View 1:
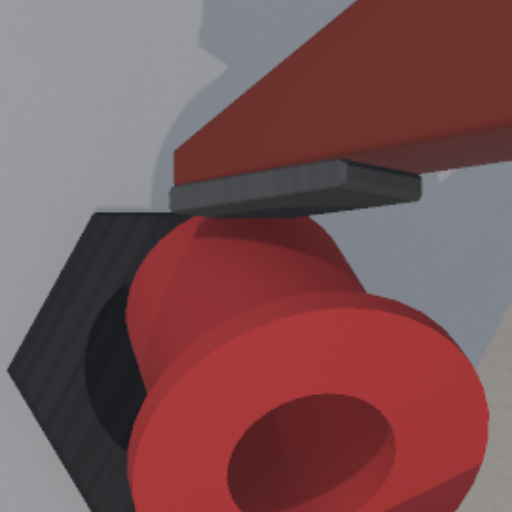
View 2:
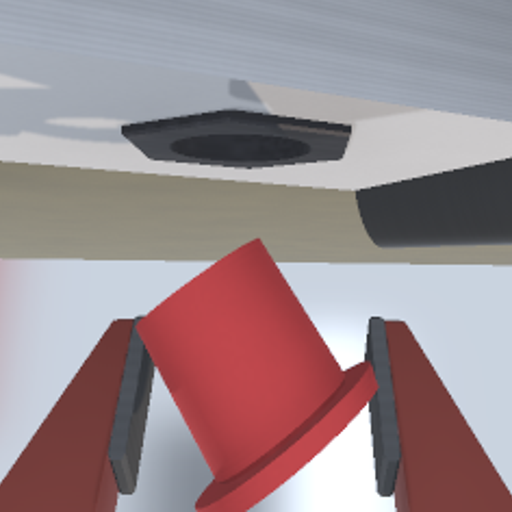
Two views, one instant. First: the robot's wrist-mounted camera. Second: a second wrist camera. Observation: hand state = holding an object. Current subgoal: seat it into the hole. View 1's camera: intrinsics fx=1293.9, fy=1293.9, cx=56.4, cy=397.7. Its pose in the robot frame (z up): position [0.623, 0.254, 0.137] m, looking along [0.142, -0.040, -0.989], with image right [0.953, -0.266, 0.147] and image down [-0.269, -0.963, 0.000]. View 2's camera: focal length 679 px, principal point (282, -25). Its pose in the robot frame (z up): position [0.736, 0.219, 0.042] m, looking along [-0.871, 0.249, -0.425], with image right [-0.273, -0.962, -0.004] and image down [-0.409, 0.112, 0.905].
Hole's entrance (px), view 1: (187, 367)
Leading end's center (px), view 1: (237, 304)
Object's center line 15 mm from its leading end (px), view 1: (290, 417)
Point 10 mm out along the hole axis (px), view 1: (217, 364)
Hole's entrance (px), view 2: (240, 149)
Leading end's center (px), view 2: (199, 281)
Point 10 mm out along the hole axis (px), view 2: (238, 231)
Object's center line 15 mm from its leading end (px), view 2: (269, 402)
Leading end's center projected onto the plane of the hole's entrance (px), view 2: (206, 149)
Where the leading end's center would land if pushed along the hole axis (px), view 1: (186, 317)
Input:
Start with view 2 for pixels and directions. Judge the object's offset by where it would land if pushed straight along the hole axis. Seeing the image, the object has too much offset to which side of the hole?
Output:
The left
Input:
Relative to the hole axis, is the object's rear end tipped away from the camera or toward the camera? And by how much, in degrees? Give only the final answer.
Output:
3.8 degrees toward
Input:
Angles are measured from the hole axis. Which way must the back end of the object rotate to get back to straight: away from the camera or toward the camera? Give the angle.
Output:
Away from the camera, 3.8°
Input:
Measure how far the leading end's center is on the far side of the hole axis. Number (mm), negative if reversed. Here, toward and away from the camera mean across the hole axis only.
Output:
0.4
